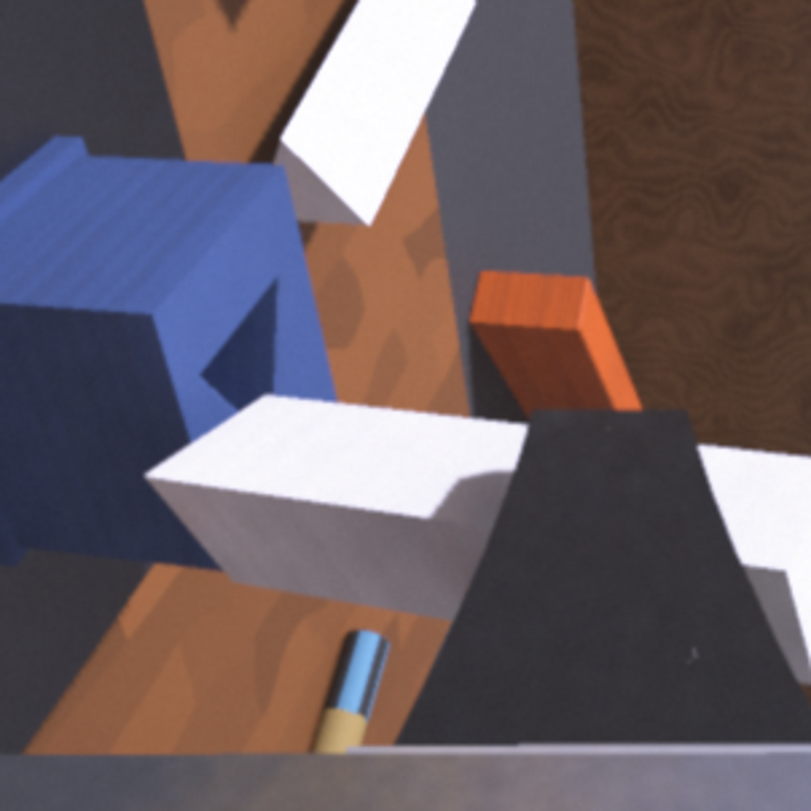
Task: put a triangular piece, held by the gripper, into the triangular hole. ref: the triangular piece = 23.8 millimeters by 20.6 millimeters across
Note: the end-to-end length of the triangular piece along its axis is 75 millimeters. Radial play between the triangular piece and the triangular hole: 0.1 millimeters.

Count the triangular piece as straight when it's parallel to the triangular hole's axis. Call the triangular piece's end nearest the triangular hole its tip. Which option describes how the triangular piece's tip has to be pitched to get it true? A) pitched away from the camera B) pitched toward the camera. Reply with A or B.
B
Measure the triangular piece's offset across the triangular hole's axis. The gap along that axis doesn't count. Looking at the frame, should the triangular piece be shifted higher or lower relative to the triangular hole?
Higher
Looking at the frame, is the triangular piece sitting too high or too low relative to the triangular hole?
Too low
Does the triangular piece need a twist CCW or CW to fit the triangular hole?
It needs a 13.7° twist CCW.
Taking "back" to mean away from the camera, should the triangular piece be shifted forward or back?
back
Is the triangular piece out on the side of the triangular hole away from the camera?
No
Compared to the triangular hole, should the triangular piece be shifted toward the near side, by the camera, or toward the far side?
Toward the far side, 16.7 mm.
